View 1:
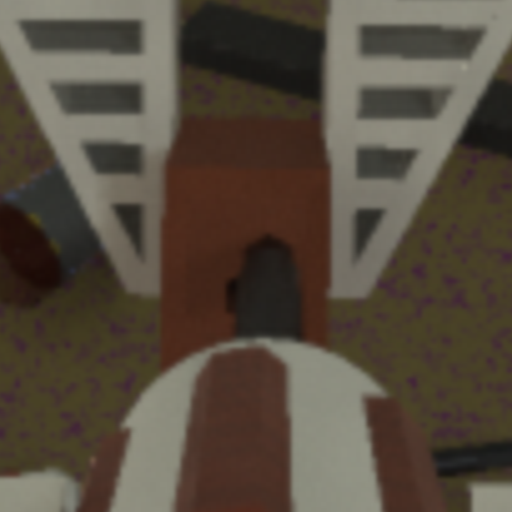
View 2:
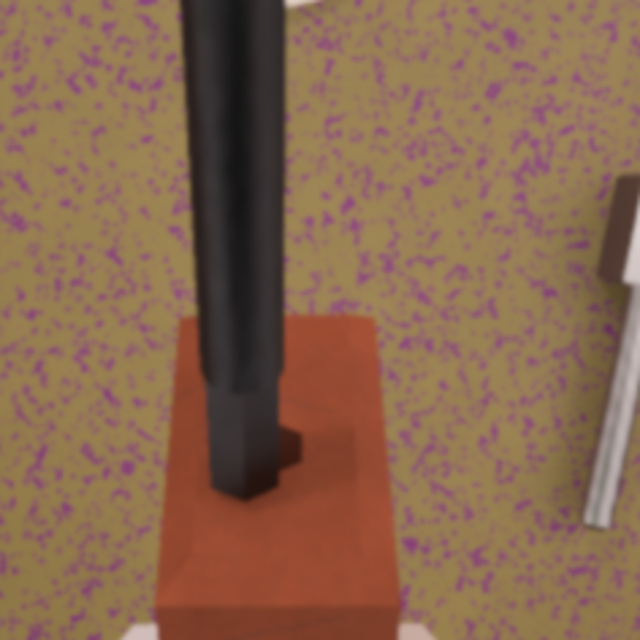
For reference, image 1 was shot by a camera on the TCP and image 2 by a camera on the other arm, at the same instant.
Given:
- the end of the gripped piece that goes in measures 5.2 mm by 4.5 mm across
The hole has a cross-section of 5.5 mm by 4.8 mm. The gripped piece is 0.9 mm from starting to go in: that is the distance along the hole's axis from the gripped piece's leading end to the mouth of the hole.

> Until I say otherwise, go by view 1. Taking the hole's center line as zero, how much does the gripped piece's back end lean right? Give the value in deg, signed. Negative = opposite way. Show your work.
Tip at (269, 261)
50 mm back along its center line: (267, 368)
If it were straight, that would be at (268, 365)
The difference has a component of 0.6 px left
At about 14.22 px/mm, that's 0.6 / 14.22 = 0.0 mm
Its back end leans asin(0.0 / 50) = 0° that way
Answer: 0

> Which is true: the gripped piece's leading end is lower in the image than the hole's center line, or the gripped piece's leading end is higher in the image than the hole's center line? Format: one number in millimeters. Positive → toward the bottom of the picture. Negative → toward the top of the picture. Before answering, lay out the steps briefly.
Tip at (269, 261), hole at (252, 297)
Gap along the axis ≈ 0.9 mm
Pushed straight in, it lands at (269, 259)
Its miss has a component of 37.6 px toward the top of the picture
Scale that way ≈ 10.78 px/mm
Offset = 37.6 / 10.78 = 3.5 mm
Answer: -3.5

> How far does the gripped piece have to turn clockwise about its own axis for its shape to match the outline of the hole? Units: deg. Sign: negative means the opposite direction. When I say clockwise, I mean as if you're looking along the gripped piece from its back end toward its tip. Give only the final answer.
2
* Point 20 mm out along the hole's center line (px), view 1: (250, 336)
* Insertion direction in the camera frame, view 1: [0.04, -0.03, 1.00]
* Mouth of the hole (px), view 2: (267, 447)
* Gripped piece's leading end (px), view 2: (244, 476)
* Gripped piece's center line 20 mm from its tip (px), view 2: (238, 232)
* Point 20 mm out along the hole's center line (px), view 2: (265, 209)
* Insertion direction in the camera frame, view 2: [0.01, 0.75, 0.66]
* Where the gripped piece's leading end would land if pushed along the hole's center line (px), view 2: (245, 485)
